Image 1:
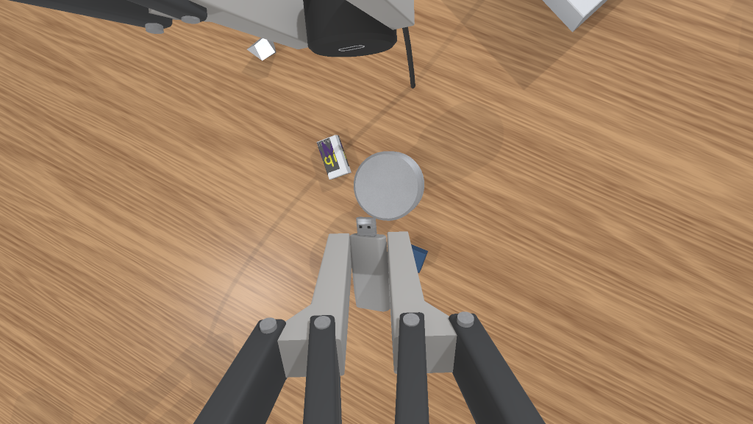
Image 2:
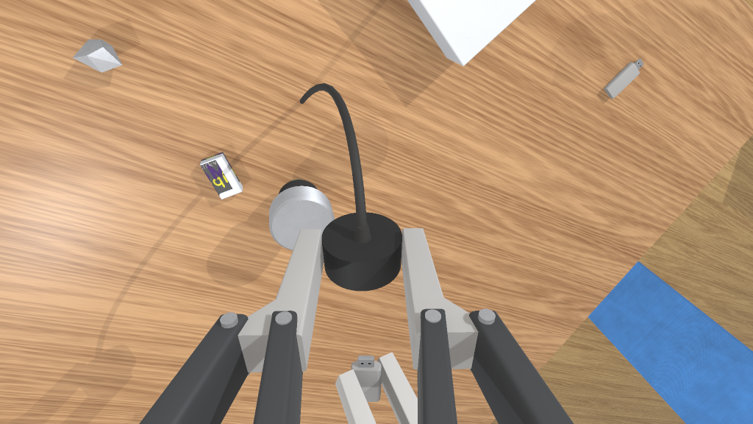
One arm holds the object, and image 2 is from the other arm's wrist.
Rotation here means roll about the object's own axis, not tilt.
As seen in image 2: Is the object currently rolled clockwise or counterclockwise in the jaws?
clockwise
